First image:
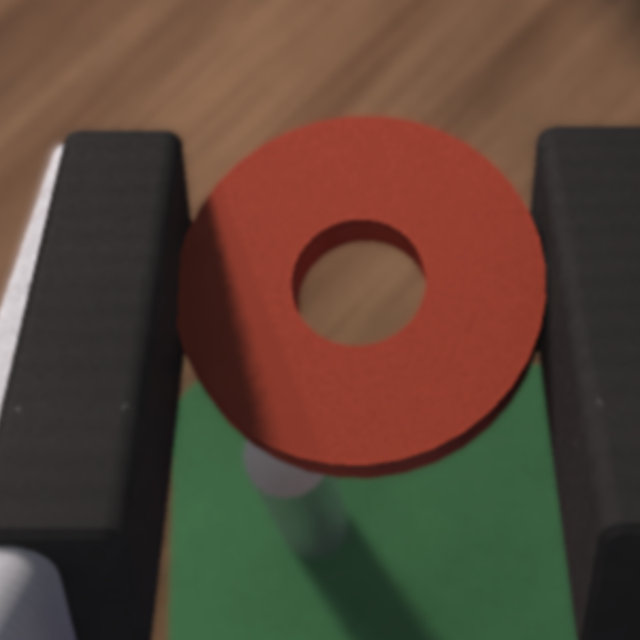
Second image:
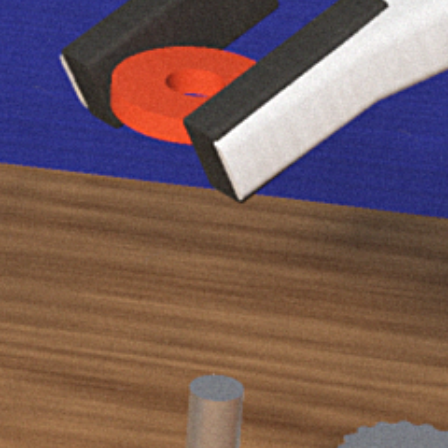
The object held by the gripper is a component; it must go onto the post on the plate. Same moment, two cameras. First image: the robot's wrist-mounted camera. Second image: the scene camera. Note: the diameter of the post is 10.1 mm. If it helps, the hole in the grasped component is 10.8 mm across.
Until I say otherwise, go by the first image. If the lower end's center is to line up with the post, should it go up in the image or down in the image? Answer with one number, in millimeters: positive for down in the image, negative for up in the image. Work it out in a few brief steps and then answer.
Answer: Lower end at (363, 301), post at (286, 454)
Gap along the axis ≈ 52.6 mm
Pushed straight on, it lands at (376, 436)
Its miss has a component of 17.4 px up in the image
Scale that way ≈ 8.49 px/mm
Offset = 17.4 / 8.49 = 2.0 mm
Answer: 2.0
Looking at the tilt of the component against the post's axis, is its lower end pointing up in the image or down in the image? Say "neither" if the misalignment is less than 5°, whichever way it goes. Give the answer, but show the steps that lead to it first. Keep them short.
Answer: Lower end at (363, 301)
10 mm back along its center line: (351, 256)
If it were straight, that would be at (359, 262)
The difference has a component of 5.8 px up in the image
At about 12.43 px/mm, that's 5.8 / 12.43 = 0.5 mm
Its top leans asin(0.5 / 10) = 3° that way, so its lower end points down in the image
Answer: neither
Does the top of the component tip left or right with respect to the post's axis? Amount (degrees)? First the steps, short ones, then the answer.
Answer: Lower end at (363, 301)
10 mm back along its center line: (351, 256)
If it were straight, that would be at (359, 262)
The difference has a component of 8.3 px left
At about 13.14 px/mm, that's 8.3 / 13.14 = 0.6 mm
Its top leans asin(0.6 / 10) = 3° that way, so its lower end points right
Answer: Left, 3°
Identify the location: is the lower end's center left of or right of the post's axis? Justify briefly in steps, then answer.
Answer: Lower end at (363, 301), post at (286, 454)
Gap along the axis ≈ 52.6 mm
Pushed straight on, it lands at (376, 436)
Its miss has a component of 89.7 px right
Scale that way ≈ 8.55 px/mm
Offset = 89.7 / 8.55 = 10.5 mm
Answer: Right
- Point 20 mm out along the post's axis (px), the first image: (271, 415)
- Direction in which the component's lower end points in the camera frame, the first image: [0.09, 0.40, 0.91]
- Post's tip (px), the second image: (216, 387)
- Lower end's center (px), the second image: (193, 106)
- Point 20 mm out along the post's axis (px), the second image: (224, 291)
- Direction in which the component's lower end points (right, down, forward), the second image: [-0.07, 0.86, 0.51]
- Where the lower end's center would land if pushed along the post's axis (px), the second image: (176, 366)
